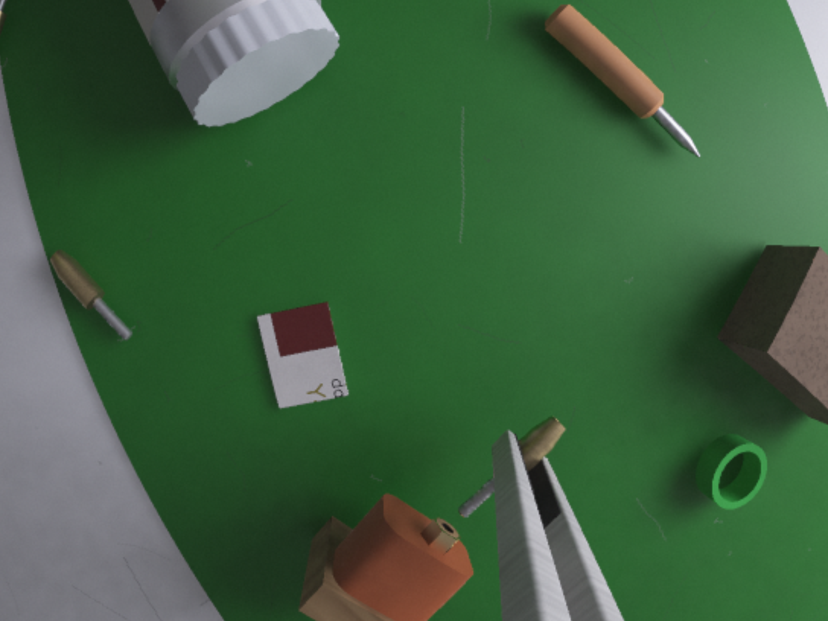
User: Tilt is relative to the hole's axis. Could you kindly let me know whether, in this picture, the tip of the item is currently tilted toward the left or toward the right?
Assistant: The tip is tilted toward the left.
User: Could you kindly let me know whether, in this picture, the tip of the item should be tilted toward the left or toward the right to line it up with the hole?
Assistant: The tip should be tilted toward the right.
